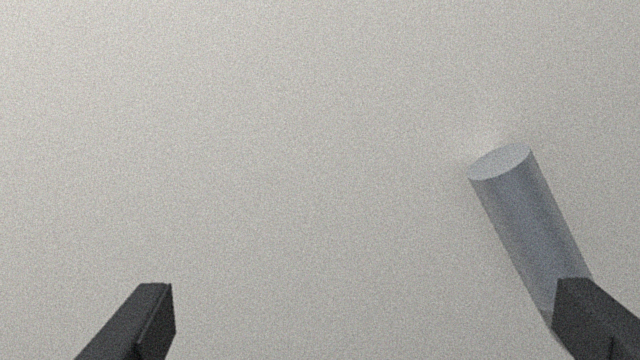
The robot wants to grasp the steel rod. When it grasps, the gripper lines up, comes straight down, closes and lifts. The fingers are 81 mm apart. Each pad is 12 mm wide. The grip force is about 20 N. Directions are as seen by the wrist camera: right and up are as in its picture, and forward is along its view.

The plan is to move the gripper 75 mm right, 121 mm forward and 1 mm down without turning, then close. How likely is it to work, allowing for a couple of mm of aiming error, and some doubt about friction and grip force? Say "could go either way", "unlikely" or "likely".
could go either way

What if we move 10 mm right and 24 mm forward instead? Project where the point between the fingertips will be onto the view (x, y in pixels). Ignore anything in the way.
(396, 284)

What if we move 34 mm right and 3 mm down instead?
(524, 319)

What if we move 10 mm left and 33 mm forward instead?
(317, 277)
